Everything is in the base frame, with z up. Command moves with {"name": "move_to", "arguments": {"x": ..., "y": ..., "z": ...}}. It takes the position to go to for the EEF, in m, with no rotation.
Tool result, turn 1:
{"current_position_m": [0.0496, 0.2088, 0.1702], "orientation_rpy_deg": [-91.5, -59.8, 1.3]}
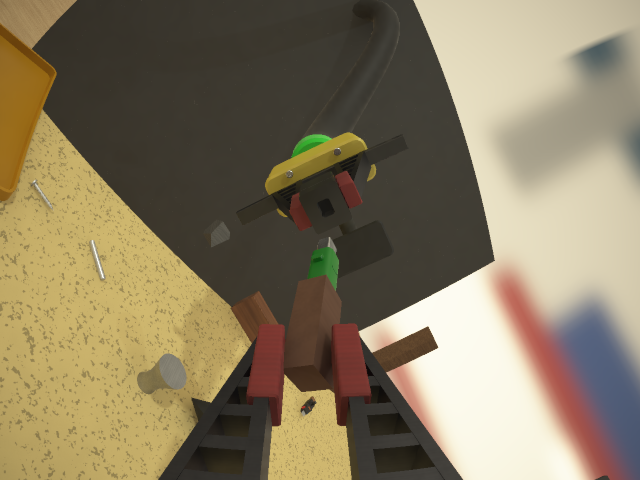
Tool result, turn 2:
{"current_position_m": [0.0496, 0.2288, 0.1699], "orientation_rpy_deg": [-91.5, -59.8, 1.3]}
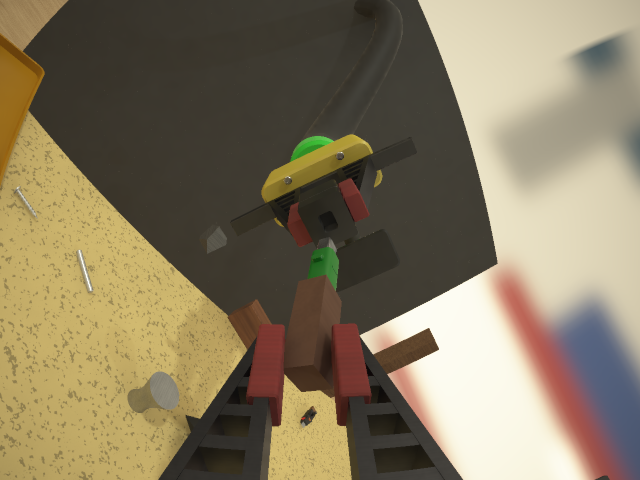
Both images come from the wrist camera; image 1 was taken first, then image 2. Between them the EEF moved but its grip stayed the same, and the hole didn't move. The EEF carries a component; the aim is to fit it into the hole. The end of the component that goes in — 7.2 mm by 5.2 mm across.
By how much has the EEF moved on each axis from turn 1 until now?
[0.0000, 0.0200, -0.0003]

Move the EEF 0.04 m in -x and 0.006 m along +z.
{"name": "move_to", "arguments": {"x": 0.0096, "y": 0.2288, "z": 0.1759}}
